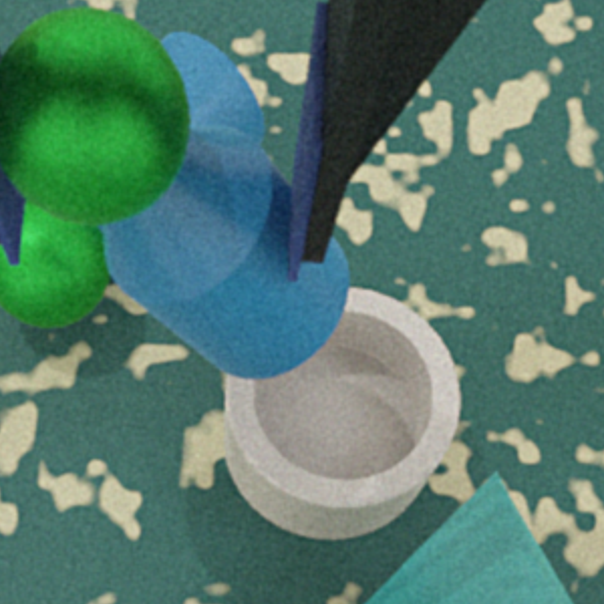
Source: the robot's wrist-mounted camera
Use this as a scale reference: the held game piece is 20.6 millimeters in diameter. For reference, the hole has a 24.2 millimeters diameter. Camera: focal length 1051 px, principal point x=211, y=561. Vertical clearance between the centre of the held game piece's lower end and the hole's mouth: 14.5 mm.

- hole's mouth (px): x=343, y=393
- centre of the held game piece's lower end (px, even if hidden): x=272, y=302
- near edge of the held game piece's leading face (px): x=257, y=377
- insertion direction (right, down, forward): [0.00, 0.22, 0.98]
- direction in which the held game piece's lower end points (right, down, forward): [0.50, 0.24, 0.83]
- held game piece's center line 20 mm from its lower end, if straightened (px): x=284, y=213
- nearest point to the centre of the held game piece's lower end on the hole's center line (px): x=358, y=348
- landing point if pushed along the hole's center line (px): x=266, y=351
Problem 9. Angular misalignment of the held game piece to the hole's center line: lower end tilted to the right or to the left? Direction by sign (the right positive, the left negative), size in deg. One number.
30
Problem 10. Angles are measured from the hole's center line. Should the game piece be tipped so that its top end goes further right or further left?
right
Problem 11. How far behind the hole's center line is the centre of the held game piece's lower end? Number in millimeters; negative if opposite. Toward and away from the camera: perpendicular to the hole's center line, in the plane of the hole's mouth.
4
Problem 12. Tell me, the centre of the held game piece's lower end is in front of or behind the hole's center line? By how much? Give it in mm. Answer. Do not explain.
4 mm behind
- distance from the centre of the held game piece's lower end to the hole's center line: 12 mm
